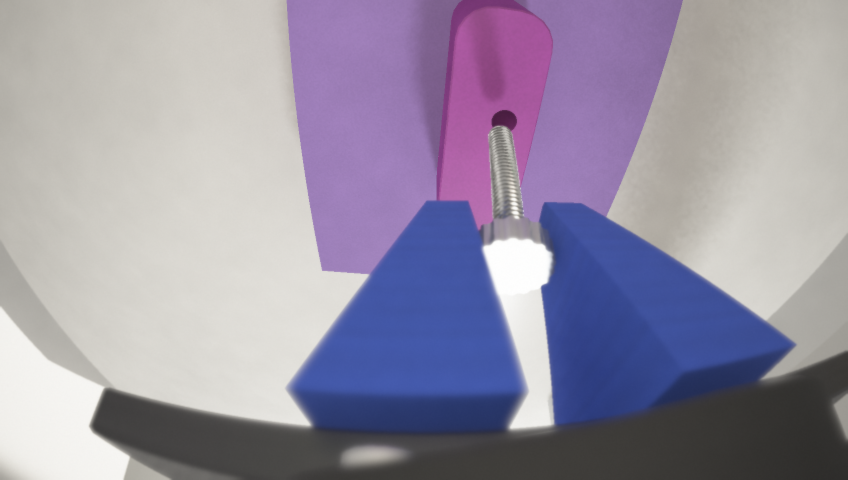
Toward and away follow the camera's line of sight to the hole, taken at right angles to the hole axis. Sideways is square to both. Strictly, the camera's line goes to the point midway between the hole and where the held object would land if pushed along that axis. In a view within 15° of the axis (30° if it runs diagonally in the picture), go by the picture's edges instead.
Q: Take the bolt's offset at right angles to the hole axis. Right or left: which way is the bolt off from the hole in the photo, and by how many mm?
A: Left, 2.0 mm
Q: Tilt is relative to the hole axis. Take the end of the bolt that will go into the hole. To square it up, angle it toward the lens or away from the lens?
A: Away from the lens
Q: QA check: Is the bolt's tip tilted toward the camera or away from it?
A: The tip is tilted 2° toward the camera.
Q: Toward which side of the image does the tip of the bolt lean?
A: Right
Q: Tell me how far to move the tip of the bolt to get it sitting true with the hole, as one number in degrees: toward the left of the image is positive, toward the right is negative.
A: 5°
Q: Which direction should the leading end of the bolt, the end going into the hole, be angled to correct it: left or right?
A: left
